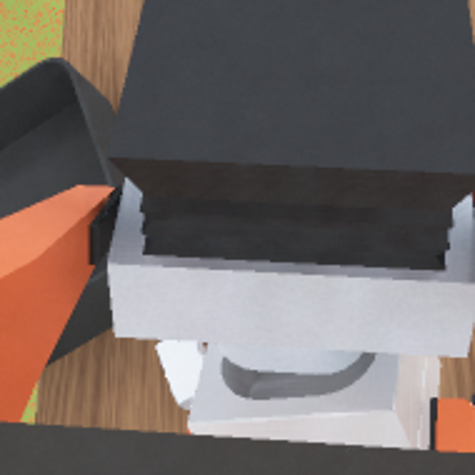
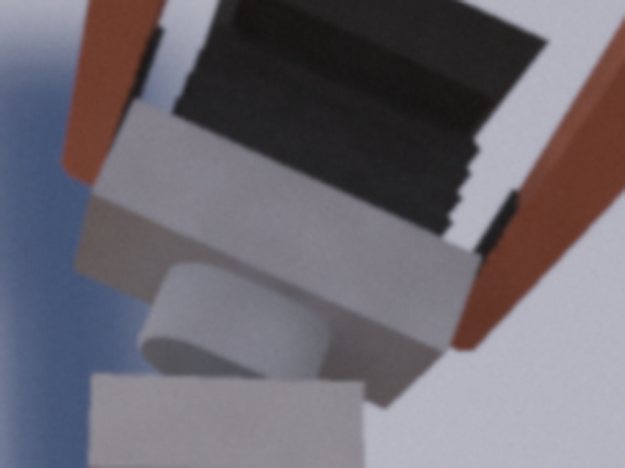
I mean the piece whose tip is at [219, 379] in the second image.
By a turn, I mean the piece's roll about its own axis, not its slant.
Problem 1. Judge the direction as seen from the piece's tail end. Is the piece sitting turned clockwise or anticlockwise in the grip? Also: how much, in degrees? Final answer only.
0°
